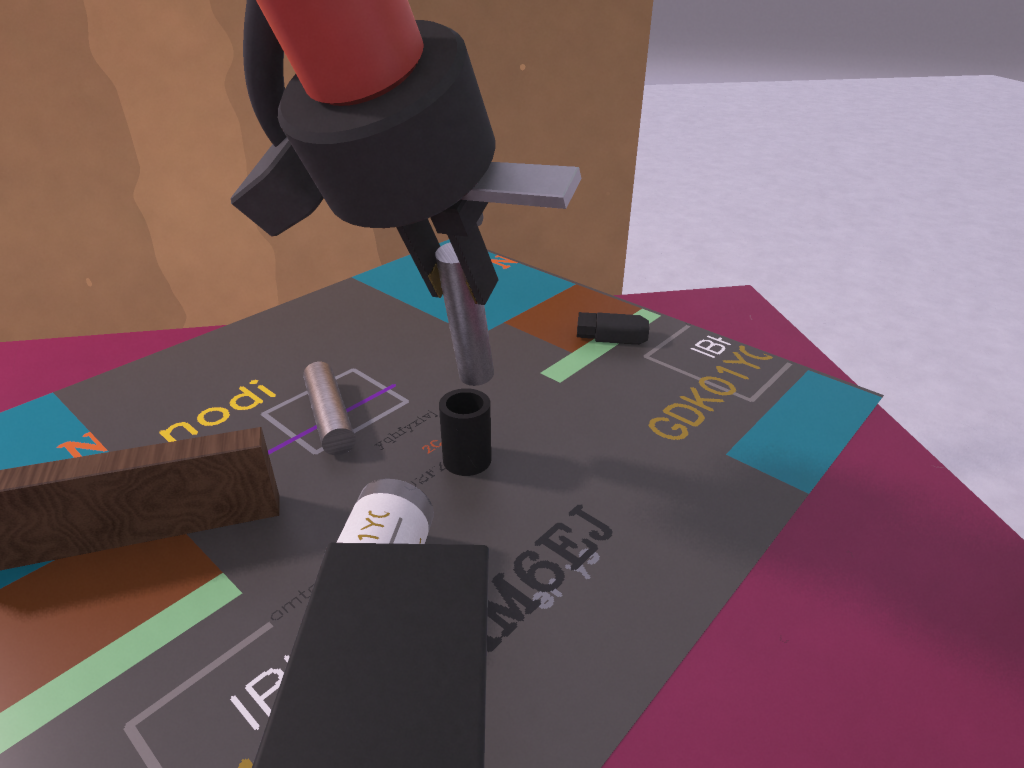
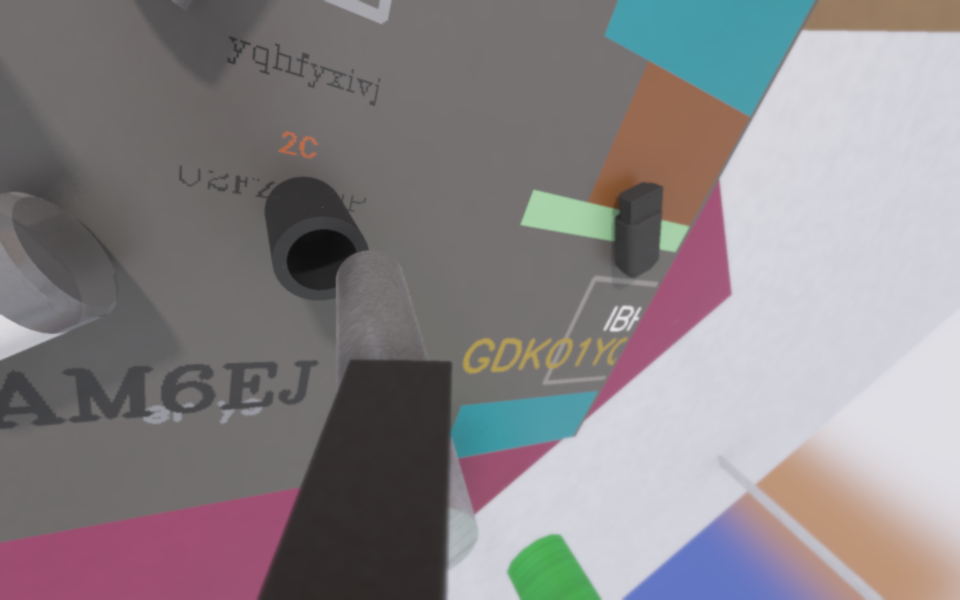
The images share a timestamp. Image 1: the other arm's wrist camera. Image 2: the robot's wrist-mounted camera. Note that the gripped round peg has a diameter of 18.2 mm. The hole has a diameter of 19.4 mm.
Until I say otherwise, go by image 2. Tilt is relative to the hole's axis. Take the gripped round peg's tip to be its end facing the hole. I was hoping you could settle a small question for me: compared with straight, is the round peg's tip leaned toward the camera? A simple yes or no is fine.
No

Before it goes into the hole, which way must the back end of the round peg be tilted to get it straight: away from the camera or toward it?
The back end must be tilted 4° away from the camera.

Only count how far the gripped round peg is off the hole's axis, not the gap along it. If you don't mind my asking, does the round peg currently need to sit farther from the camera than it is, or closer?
closer

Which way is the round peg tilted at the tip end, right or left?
Right

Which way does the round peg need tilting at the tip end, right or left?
Left

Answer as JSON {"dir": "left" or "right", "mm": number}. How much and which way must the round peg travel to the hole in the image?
{"dir": "left", "mm": 9.5}

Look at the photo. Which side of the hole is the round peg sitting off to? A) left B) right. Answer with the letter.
B

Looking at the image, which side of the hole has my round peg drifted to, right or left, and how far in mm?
Right, 9.5 mm
